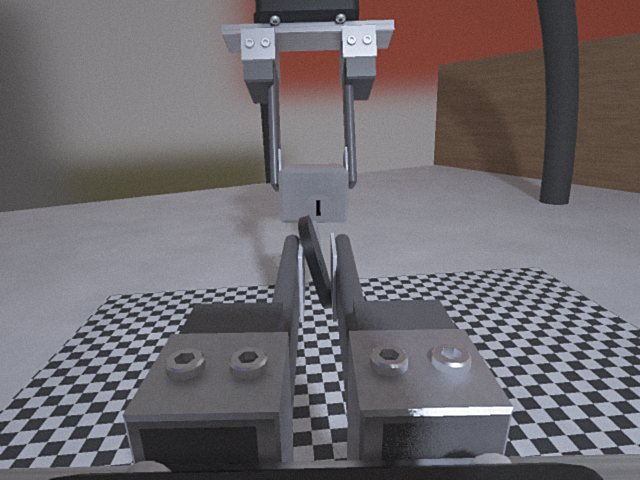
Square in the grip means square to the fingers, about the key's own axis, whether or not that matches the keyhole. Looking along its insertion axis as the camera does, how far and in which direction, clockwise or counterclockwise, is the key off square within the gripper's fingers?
It's 16° counterclockwise off square in the fingers.
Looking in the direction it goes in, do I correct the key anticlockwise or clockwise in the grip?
clockwise
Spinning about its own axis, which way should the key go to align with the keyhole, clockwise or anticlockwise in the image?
It should go clockwise.
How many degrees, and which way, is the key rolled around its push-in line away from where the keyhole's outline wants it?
16° counterclockwise.
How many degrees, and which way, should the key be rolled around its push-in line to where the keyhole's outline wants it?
16° clockwise.
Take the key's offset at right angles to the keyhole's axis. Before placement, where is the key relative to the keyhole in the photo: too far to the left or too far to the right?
It's too far to the left.
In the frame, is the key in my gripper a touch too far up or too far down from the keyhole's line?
down
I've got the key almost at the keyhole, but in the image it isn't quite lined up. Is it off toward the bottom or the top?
bottom
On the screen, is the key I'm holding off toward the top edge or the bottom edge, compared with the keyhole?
bottom
